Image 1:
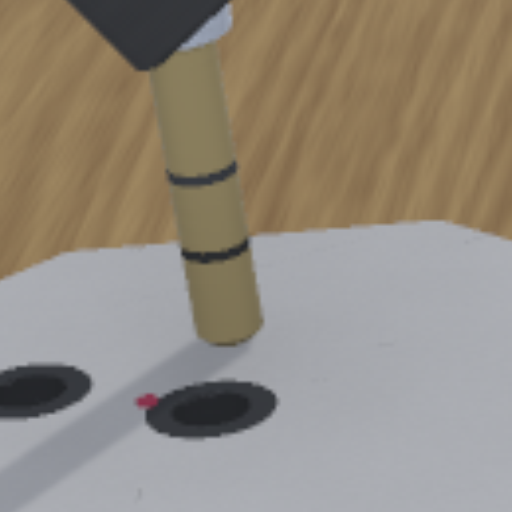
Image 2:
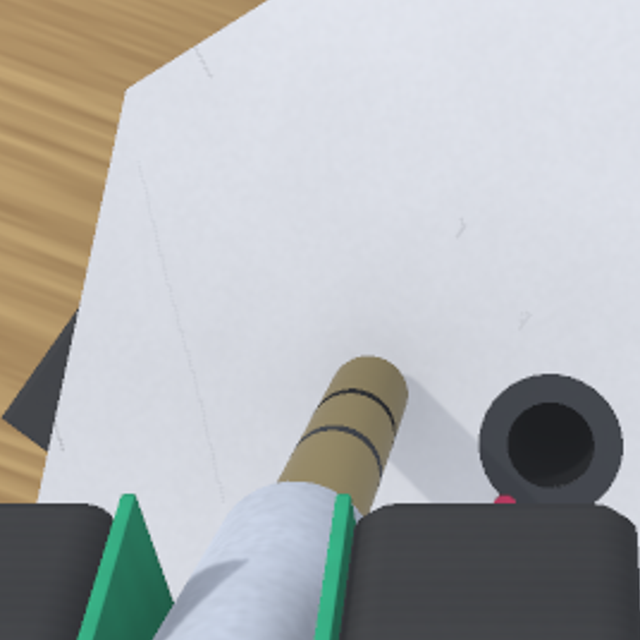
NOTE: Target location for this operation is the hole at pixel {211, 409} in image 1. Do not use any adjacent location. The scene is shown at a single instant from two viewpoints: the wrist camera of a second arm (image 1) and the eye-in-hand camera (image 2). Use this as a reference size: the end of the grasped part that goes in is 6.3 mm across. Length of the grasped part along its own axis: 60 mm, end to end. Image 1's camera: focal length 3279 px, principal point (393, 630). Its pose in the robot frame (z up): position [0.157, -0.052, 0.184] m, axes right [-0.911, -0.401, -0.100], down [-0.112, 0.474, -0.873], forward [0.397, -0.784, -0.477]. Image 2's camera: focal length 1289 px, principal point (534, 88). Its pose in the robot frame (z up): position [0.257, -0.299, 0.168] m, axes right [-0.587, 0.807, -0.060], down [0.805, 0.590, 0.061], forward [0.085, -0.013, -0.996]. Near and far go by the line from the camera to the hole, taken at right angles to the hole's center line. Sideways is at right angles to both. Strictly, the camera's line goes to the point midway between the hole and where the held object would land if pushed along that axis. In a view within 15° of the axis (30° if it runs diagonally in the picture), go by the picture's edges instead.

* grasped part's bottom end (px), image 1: (231, 335)
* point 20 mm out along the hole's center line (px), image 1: (181, 197)
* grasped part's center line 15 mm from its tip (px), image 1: (205, 187)
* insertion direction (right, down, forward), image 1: [0.10, 0.87, 0.48]
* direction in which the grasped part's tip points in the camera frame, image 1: [0.13, 0.85, 0.52]
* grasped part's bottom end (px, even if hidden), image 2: (370, 390)
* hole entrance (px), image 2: (550, 445)
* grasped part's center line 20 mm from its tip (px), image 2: (326, 490)
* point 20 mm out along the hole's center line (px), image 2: (536, 547)
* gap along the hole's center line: 0.3 mm
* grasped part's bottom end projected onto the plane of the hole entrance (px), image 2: (371, 389)
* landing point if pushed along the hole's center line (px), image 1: (231, 338)

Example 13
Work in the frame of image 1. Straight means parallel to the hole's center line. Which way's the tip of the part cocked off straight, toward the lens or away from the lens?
Away

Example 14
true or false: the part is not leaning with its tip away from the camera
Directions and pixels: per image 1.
false

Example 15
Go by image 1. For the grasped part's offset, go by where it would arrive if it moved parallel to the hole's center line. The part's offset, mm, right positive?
2.7 mm

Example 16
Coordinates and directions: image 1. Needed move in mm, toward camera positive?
15.1 mm

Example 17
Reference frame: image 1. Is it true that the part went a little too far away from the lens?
Yes

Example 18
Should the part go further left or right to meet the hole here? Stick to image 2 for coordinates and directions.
right
